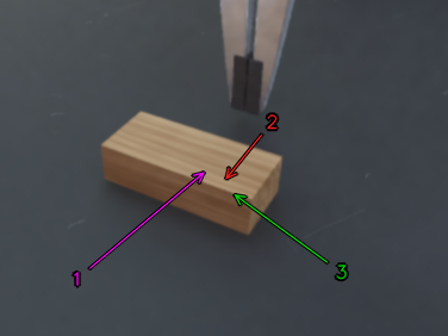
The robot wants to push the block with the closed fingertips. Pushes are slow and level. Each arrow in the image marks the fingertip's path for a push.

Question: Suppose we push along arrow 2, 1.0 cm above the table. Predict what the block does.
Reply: It slides, and turns clockwise by about 25° (seen from above).
